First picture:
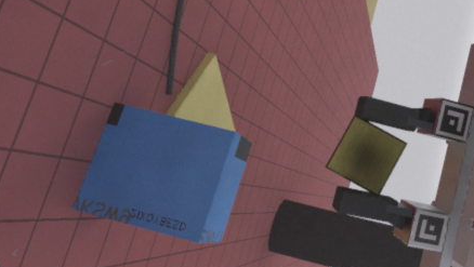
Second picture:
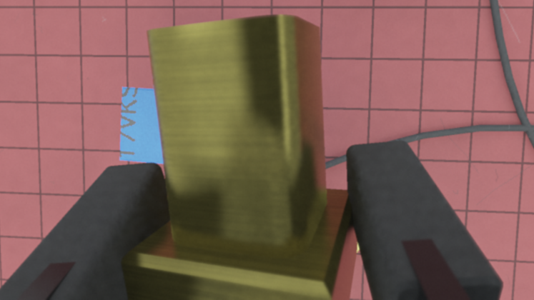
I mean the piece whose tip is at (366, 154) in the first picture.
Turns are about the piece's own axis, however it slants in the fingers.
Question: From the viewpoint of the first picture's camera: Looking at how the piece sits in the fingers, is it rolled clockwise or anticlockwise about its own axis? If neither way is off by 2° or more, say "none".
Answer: Clockwise
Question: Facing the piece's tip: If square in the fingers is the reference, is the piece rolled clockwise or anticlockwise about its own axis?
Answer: Clockwise
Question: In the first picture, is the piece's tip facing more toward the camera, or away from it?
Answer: Toward
